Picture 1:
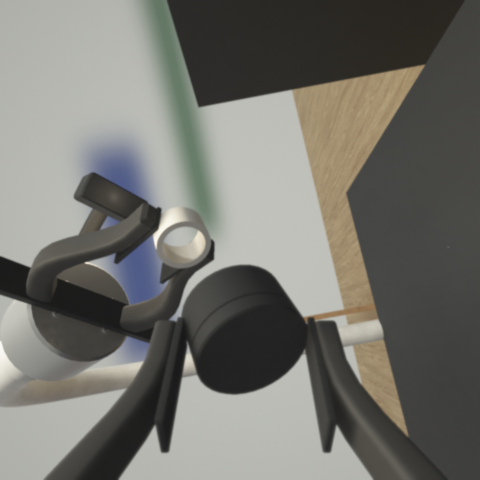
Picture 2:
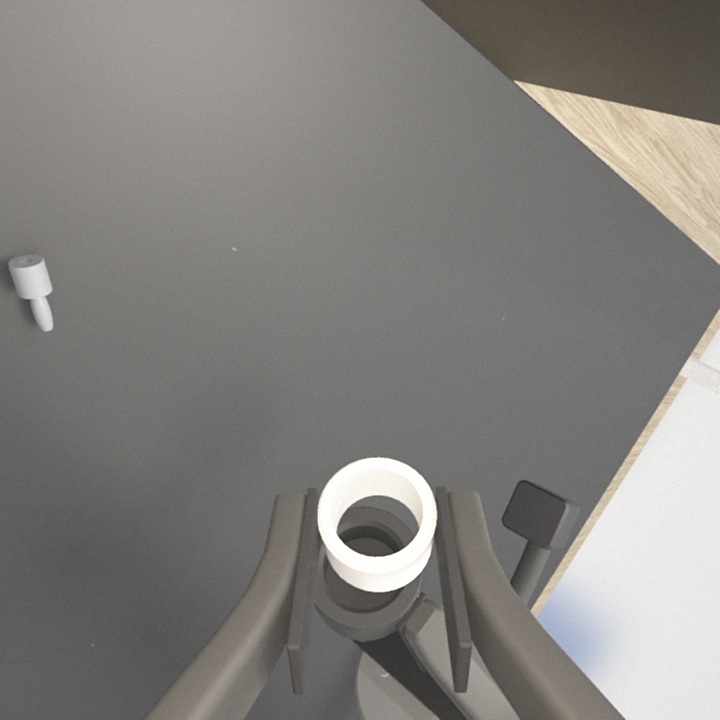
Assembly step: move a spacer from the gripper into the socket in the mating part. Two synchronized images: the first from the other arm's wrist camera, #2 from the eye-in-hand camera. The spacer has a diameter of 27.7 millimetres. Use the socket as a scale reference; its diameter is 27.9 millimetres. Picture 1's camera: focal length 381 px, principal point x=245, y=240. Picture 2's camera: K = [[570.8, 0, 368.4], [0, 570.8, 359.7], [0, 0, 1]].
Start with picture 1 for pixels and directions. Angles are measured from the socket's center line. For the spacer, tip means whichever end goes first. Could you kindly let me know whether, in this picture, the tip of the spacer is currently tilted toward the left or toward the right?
The tip is tilted toward the left.

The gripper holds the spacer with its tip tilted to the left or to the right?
The tip is tilted to the left.

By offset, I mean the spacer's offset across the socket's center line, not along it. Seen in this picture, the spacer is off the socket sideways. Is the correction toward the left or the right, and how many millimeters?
Toward the right, 8 mm
